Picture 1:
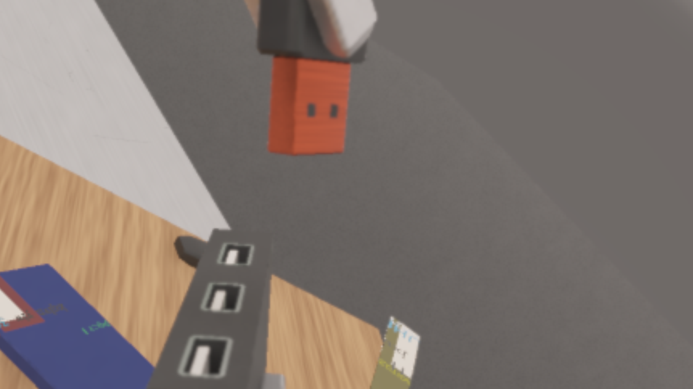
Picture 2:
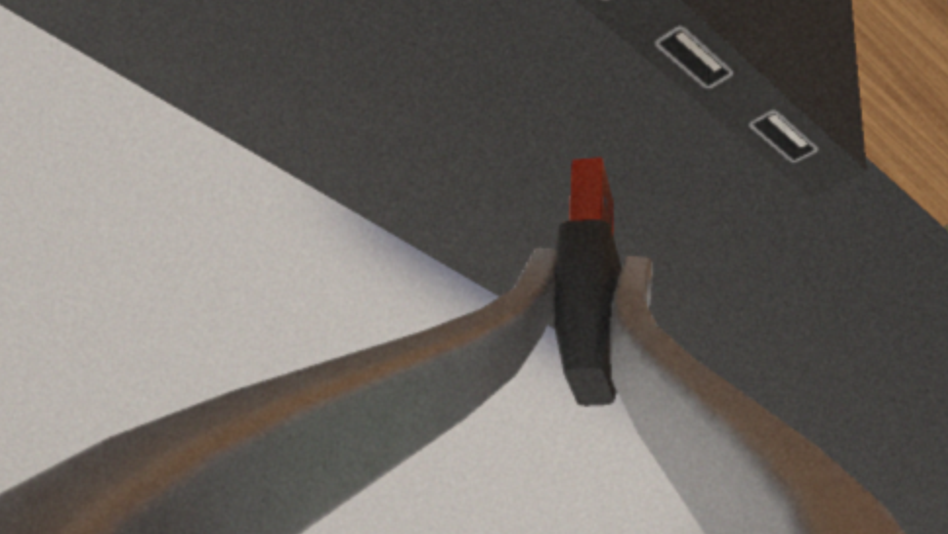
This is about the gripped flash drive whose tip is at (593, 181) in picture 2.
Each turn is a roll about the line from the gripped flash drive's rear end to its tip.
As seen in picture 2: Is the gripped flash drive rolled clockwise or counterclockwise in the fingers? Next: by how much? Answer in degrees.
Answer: Counterclockwise, 7.7°
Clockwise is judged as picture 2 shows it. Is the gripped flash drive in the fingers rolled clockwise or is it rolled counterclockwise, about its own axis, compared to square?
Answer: Counterclockwise
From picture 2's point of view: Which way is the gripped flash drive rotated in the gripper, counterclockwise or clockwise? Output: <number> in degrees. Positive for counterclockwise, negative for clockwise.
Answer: 7.7
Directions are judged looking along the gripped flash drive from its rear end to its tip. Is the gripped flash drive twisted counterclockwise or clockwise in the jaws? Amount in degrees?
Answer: Counterclockwise, 7.7°
